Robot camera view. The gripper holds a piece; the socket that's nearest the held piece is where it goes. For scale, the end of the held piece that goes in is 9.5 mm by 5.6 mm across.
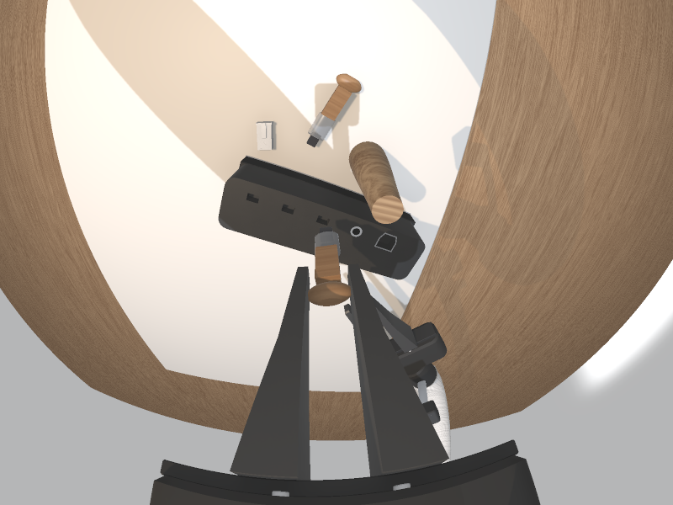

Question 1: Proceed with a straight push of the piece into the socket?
No. Roll the piece 29° clockwise, as seen from its back end. Move the piece 2.4 mm left and 5.7 mm away from the camera. Then guide it straight in.
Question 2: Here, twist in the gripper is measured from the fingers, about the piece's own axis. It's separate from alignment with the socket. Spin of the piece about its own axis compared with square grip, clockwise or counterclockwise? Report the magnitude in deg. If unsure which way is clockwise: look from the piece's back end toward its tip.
Counterclockwise, 5°
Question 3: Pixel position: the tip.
(326, 230)
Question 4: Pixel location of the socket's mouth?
(323, 220)
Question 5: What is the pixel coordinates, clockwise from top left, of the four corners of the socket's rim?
(318, 215), (330, 219), (327, 225), (315, 222)
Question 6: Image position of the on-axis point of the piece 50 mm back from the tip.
(328, 268)
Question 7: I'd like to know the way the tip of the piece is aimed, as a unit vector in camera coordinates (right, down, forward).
[-0.06, -0.55, 0.83]
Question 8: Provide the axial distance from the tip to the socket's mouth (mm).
28.0 mm
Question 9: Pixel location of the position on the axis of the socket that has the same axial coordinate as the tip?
(323, 236)
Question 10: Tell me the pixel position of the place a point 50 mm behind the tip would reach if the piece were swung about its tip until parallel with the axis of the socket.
(328, 268)
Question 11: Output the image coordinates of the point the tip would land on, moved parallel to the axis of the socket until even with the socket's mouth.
(325, 214)
